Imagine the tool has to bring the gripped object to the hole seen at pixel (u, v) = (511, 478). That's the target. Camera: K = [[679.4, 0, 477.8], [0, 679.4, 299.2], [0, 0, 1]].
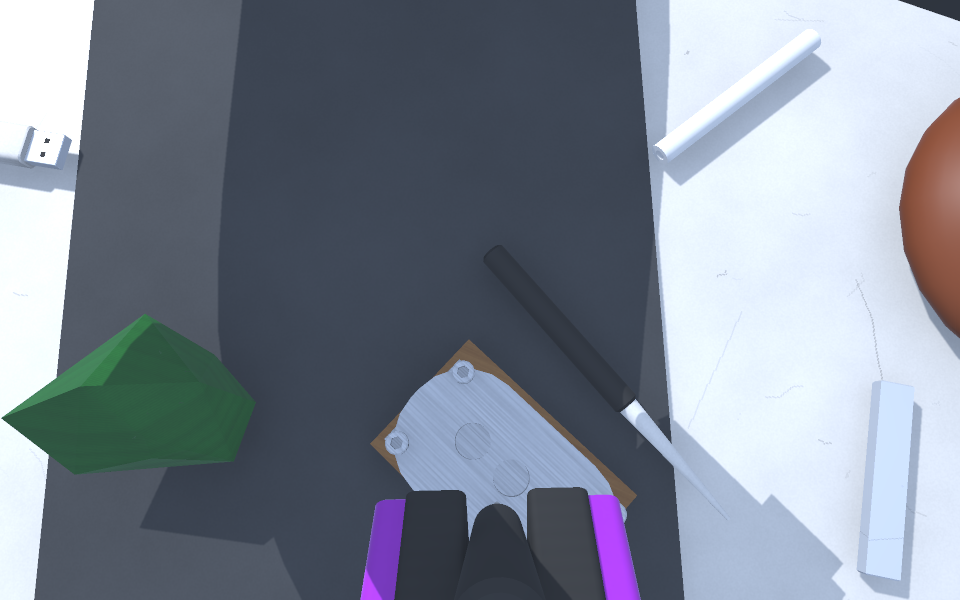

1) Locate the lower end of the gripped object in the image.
[496, 504]

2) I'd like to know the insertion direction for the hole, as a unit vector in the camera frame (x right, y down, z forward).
[0.02, 0.20, 0.98]

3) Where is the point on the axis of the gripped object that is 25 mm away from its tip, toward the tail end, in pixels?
[497, 515]

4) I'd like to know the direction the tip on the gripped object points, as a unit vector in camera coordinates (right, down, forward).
[0.02, 0.20, 0.98]

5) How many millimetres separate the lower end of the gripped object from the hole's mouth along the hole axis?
Hard to tell when looking along the axis: probably 0 to 6 mm. A side view would settle it.

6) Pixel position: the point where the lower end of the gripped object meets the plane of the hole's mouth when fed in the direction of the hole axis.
[496, 504]

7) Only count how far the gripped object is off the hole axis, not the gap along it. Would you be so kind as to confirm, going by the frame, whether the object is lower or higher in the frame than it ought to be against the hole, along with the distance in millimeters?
Lower, 6.3 mm

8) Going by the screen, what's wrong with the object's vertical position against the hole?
It's low

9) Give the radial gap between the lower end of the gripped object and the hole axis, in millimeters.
7.3
